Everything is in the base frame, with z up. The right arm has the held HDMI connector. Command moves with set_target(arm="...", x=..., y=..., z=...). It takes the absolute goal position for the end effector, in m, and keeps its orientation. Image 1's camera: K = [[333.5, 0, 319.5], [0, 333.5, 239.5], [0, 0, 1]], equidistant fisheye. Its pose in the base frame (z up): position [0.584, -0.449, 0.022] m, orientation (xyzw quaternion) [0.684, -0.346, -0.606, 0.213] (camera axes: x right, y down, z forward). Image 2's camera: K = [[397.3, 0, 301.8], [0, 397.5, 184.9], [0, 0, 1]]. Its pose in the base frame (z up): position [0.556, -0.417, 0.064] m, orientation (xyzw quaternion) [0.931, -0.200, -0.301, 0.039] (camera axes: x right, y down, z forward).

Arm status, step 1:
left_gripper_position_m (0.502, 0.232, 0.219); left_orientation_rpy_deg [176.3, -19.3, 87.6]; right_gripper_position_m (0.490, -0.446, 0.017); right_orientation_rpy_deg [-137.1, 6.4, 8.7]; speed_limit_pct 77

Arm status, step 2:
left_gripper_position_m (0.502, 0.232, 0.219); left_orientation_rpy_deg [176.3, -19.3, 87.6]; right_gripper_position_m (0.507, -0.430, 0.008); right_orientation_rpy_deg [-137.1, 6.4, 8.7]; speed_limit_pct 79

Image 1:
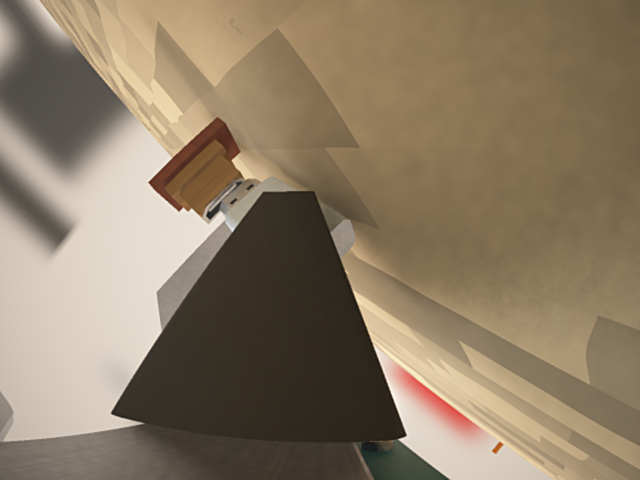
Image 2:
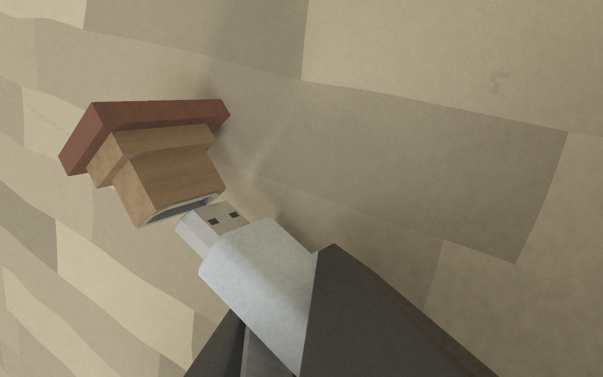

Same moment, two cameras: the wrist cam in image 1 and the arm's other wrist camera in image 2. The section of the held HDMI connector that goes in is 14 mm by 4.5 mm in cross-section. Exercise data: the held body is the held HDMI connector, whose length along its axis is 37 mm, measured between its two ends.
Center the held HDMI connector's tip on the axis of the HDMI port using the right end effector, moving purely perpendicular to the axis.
set_target(arm="right", x=0.507, y=-0.430, z=0.012)

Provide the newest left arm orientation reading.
[176.3, -19.3, 87.6]
